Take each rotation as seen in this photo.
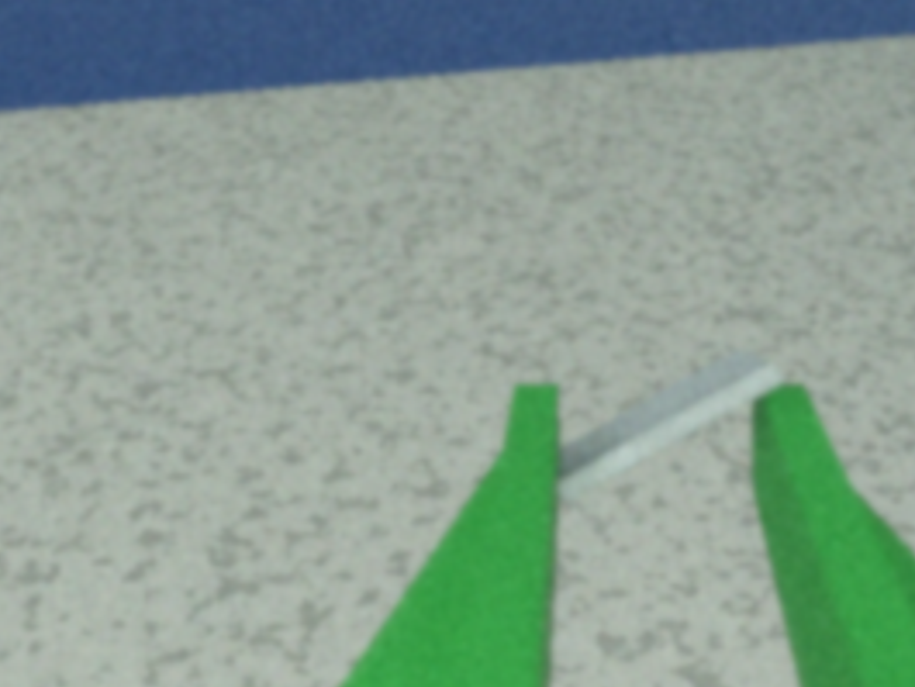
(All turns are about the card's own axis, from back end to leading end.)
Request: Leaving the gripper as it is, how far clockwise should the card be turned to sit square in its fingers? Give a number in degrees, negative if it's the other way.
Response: 29
